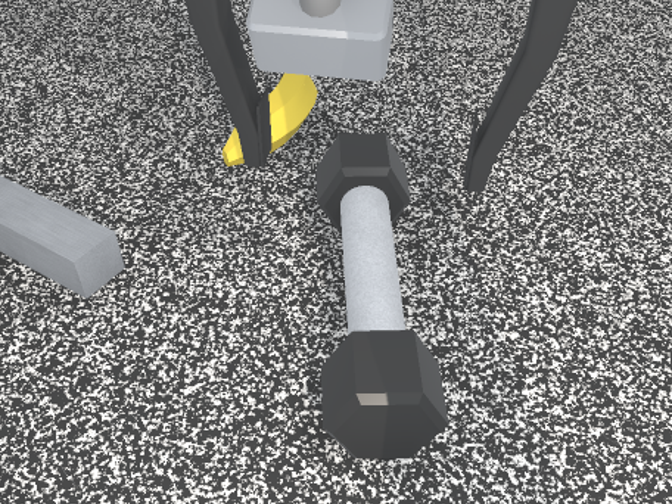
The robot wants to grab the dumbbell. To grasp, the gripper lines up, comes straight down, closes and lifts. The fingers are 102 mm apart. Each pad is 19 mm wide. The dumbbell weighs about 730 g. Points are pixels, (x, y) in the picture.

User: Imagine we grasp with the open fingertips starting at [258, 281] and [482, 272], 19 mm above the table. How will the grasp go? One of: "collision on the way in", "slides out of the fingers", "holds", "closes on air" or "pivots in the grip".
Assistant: holds
